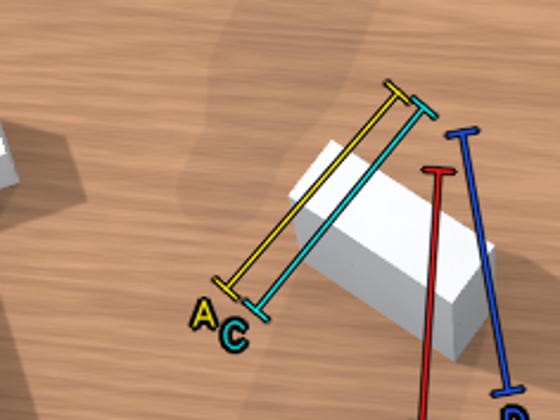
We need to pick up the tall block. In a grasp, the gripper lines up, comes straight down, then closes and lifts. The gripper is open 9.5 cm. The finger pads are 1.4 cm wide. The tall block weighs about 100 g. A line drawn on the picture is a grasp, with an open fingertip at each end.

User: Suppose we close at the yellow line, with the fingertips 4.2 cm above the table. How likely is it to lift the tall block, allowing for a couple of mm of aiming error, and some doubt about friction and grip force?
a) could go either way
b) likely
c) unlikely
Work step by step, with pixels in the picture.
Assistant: Open fingertips: [226, 289] and [397, 92]
Way in: clear.
The fingers overlap it by 2.2 cm from their tips.
Width at the pads: 2.4 cm
Once gripped, the pads press on it about 5° from head-on.
Weight: about 100 g
Center of mass: [394, 253], 3.3 cm horizontally from the middle of where it's gripped
The pads can hold that.
Answer: b
